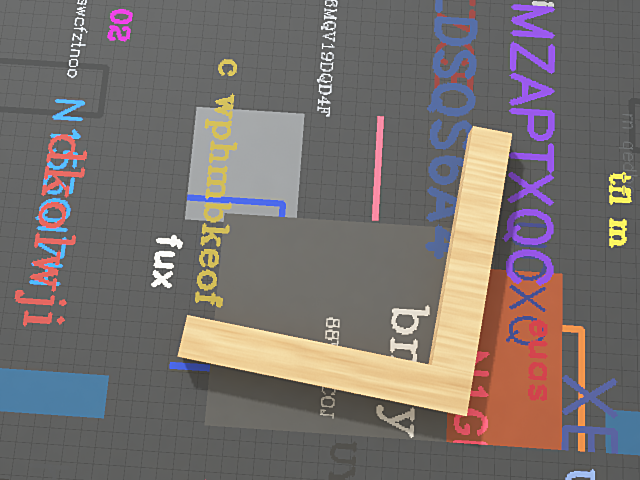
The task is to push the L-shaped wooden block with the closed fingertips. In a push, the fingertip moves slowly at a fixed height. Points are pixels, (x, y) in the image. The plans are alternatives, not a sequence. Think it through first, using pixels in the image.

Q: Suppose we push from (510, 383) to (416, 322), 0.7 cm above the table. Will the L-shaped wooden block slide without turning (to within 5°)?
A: Center of mass: (394, 309)
Looking along the push, its line passes 0.1 cm right of the center of mass.
That leaves almost no lever to turn it.
Answer: Yes

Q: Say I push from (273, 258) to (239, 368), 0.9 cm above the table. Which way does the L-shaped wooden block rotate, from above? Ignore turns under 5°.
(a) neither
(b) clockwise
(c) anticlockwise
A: Center of mass: (394, 309)
Looking along the push, its line passes 7.0 cm right of the center of mass.
Pushing on the right turns it counterclockwise.
Answer: c
